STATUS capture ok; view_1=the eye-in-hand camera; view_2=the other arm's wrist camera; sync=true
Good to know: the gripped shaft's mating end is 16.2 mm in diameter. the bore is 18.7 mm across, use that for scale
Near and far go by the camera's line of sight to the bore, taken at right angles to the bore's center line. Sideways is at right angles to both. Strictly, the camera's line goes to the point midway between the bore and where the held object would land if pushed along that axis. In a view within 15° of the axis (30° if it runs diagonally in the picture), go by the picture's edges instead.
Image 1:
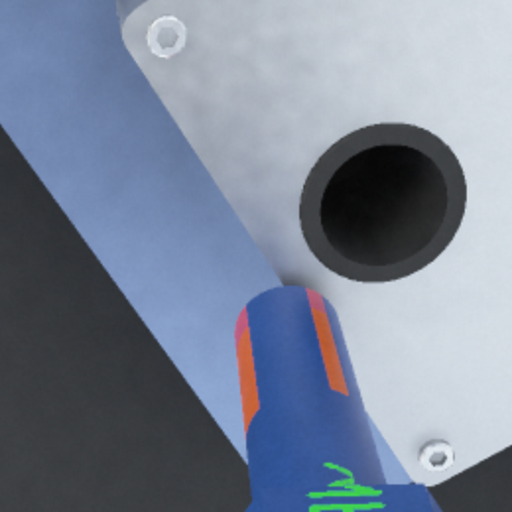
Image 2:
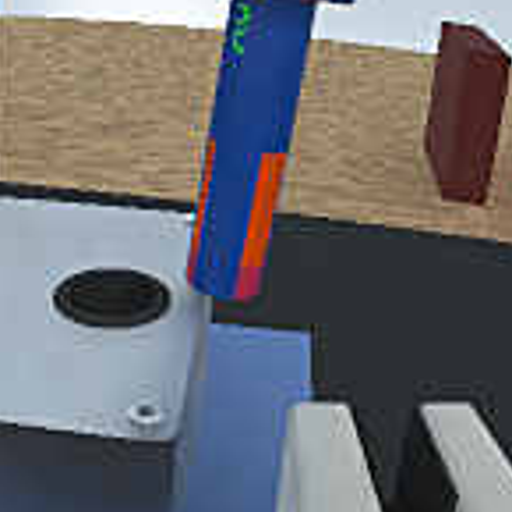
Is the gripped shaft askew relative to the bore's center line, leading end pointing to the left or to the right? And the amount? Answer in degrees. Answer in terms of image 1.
Right, 5°
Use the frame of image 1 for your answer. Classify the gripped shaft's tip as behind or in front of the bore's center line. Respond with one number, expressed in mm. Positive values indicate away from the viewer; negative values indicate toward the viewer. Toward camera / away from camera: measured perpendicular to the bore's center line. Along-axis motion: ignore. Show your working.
Image 1: leading end at (286,332), bore at (383,206)
Image 2: leading end at (222,280), bore at (112,294)
Let g be the gap along the axis, d the offset away from image 1's camera, and s the offset to the right in image 1
s ≈ -21.6 mm
In image 1 it looks 6.0 mm out along the axis: 0.37 g + 0.91 d + 0.15 s = 6.0
In image 2 it looks 3.2 mm out along the axis: 0.88 g + 0.47 d + 0.1 s = 3.2
Solving: g = 0.9 mm, d = 9.8 mm
=> 9.8
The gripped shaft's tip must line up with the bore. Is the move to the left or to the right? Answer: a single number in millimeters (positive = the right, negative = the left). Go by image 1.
21.6
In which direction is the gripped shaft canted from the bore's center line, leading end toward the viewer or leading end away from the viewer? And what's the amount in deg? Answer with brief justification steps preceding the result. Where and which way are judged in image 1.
Leading end at (286,332)
30 mm back along its center line: (306,434)
If it were straight, that would be at (323,421)
The difference has a component of 4.1 px away from the viewer
At about 6.65 px/mm, that's 4.1 / 6.65 = 0.6 mm
Its tail end leans asin(0.6 / 30) = 1° that way, so its leading end points toward the viewer
=> Toward, 1°
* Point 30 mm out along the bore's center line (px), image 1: (441,275)
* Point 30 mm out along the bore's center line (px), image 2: (115,154)
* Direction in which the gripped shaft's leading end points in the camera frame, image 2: [-0.14, 0.87, 0.47]
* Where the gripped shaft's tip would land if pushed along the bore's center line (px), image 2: (222,284)
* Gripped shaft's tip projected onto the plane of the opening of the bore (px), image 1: (286,330)
